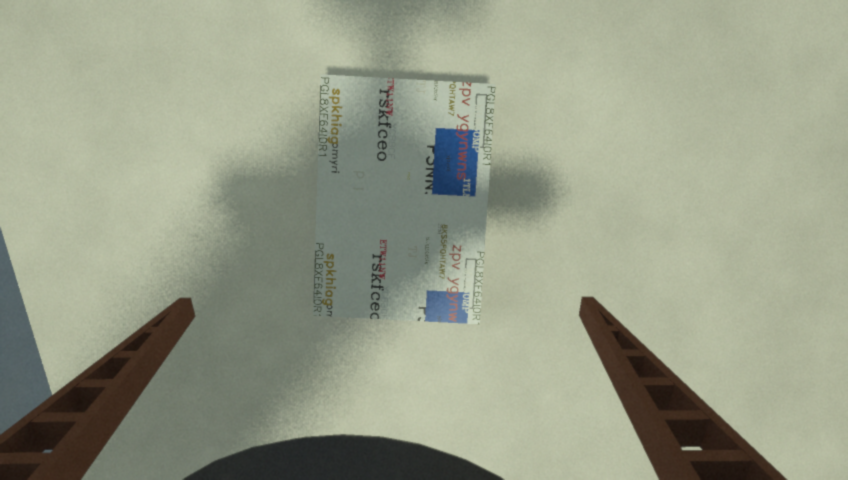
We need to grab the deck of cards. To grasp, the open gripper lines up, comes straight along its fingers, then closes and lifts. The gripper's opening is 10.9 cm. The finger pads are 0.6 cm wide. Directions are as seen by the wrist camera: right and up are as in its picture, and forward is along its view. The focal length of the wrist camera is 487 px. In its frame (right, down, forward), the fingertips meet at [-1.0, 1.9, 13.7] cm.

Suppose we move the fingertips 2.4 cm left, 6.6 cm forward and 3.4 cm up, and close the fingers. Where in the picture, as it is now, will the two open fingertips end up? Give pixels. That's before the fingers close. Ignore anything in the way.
[210, 202] and [472, 202]

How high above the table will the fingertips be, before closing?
1.4 cm

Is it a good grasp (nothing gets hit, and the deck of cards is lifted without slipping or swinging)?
No

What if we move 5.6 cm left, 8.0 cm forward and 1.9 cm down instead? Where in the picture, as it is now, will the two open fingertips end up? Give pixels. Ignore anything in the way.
[153, 325] and [398, 324]

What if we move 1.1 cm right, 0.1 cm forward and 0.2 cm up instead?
[234, 300] and [618, 299]
